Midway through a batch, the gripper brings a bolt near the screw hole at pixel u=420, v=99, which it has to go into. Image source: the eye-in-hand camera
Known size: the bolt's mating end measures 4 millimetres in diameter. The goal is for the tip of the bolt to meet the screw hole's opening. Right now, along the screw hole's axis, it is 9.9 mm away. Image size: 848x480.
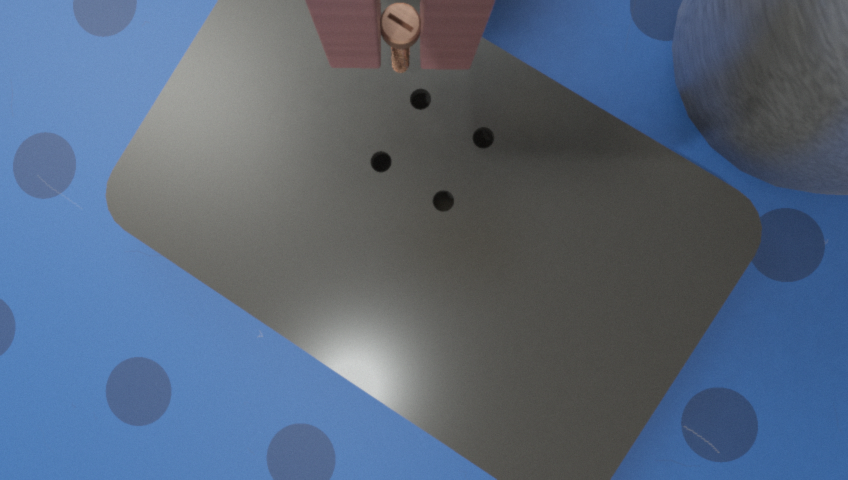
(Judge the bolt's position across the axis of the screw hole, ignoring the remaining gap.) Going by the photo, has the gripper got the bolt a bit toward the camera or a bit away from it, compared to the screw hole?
A bit away from the camera, 6 mm.
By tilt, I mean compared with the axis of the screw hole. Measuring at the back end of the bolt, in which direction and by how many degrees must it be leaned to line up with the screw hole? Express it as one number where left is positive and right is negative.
+6°
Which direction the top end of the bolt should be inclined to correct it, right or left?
It should be inclined to the left.
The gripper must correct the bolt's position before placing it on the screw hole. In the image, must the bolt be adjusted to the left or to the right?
To the right
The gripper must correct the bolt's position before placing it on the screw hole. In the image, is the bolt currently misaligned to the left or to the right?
To the left
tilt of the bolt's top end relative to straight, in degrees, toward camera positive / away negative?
+3°
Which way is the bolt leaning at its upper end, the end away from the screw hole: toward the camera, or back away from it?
Toward the camera
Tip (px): (400, 64)
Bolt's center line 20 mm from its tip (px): (400, 28)
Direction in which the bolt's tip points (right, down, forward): [-0.05, 0.01, 1.00]
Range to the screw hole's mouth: 12.9 cm
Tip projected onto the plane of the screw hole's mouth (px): (405, 78)
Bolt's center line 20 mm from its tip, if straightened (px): (388, 27)
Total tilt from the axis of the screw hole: 7°
